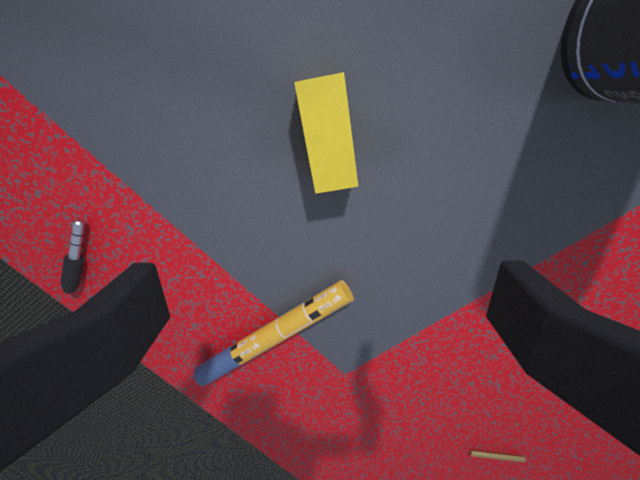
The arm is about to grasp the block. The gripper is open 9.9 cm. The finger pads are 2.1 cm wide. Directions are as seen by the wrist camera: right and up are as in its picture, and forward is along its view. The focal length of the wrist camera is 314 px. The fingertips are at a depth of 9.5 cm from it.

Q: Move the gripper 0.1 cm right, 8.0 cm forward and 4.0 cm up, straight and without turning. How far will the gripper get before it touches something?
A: All the way

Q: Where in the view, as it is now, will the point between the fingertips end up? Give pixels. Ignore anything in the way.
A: (325, 196)

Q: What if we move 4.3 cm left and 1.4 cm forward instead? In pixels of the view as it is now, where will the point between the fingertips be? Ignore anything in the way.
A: (201, 285)

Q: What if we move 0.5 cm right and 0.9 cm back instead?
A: (346, 296)

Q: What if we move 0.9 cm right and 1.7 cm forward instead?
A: (352, 283)

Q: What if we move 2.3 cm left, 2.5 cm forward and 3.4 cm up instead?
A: (264, 191)
